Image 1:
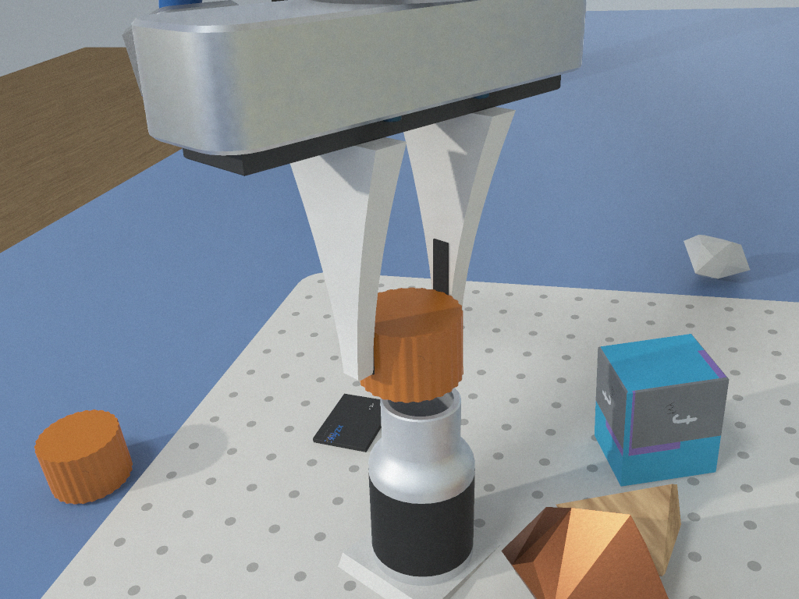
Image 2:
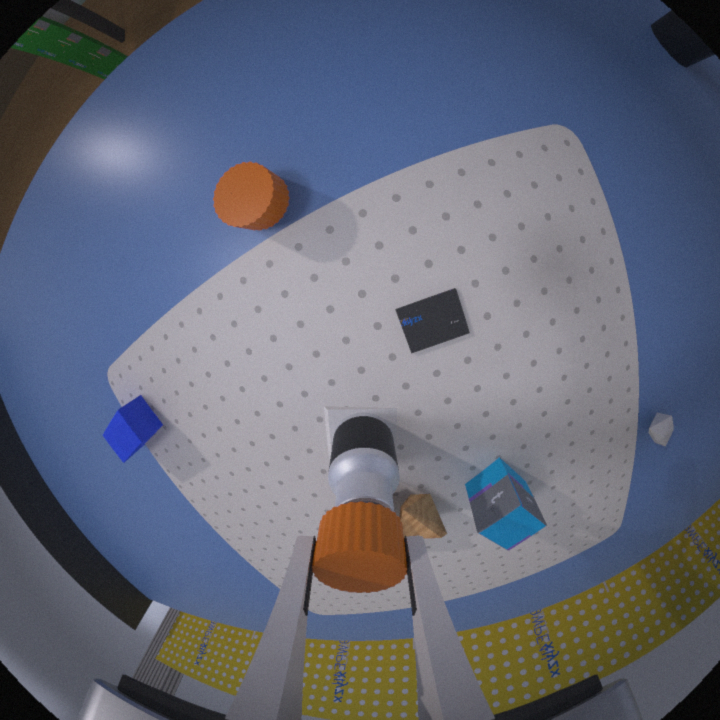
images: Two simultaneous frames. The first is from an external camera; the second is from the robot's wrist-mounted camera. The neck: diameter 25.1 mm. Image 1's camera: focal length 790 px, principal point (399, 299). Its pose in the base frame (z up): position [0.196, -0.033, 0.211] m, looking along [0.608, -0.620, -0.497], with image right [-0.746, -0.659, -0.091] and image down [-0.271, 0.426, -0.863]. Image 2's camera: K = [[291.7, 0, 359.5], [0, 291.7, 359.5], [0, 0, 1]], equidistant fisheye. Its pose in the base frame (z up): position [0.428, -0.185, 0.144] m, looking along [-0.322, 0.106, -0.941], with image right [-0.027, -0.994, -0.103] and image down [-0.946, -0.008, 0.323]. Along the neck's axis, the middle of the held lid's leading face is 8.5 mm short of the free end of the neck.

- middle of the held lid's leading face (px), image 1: (410, 373)
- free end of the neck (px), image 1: (420, 397)
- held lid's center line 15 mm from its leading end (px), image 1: (408, 330)
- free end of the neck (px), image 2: (364, 517)
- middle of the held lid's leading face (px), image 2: (360, 528)
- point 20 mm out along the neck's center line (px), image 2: (365, 555)
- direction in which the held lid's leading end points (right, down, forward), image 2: [0.03, -0.32, 0.95]
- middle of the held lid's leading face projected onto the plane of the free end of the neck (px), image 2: (360, 513)
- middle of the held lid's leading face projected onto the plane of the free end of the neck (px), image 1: (411, 396)
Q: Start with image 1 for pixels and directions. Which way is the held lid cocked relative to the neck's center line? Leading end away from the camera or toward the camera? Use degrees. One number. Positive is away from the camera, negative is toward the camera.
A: 1
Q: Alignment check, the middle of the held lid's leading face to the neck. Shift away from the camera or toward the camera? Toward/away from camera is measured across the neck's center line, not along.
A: toward
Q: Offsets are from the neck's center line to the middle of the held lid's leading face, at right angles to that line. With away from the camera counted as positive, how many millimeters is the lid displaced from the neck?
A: 0.7 mm
